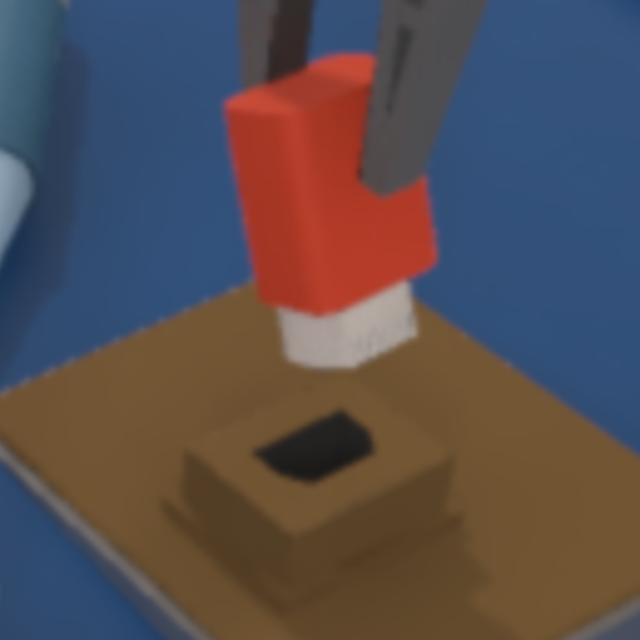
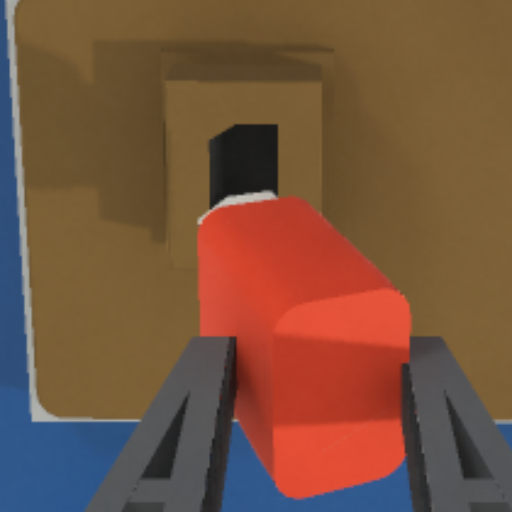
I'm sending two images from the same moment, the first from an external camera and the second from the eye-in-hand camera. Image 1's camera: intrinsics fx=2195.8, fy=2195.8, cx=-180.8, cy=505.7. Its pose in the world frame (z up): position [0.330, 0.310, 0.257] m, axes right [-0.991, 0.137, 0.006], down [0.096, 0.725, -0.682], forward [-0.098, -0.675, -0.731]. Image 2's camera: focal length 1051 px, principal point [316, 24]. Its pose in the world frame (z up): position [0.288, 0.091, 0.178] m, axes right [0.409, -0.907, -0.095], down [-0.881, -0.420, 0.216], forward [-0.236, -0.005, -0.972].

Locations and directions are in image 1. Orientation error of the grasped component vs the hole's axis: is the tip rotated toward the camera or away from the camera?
toward
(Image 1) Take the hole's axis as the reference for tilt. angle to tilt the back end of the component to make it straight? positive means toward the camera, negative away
+14°
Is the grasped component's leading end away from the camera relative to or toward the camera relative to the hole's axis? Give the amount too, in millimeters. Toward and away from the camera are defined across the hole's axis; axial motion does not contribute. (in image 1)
3 mm away
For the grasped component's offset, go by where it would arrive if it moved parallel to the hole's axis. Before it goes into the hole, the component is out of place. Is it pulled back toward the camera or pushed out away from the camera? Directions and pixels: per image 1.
Pushed out
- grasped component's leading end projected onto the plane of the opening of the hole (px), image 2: [243, 205]
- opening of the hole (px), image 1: [320, 449]
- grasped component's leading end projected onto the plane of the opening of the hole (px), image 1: [344, 438]
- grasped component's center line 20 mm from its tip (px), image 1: [337, 217]
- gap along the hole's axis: 18 mm
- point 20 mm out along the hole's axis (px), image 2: [234, 229]
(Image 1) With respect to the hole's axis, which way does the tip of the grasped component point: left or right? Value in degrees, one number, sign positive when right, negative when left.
16
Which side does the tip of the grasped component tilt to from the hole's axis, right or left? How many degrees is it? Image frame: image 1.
16° right
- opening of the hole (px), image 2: [243, 178]
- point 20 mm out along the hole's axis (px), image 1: [335, 345]
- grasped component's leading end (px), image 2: [235, 254]
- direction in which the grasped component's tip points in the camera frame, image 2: [-0.36, -0.18, 0.91]
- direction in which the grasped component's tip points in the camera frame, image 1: [0.25, 0.88, 0.40]
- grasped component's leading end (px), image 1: [358, 345]
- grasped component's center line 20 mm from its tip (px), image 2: [282, 314]
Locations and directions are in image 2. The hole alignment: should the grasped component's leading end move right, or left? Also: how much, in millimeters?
1 mm left
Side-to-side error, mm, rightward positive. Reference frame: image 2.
1 mm
